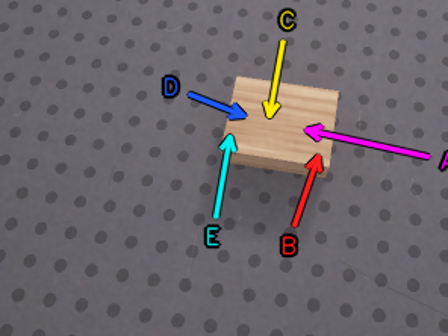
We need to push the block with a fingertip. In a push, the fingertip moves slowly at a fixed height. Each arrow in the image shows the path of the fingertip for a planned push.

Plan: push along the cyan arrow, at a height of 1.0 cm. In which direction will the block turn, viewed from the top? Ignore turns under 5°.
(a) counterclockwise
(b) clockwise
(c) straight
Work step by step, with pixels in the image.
The push goes from (215, 216) to (230, 137).
In the image, it goes mostly up.
The center of mass is at (281, 127).
The push's line passes left of the center of mass.
Pushing up, left of the center of mass, turns it clockwise.
Answer: b
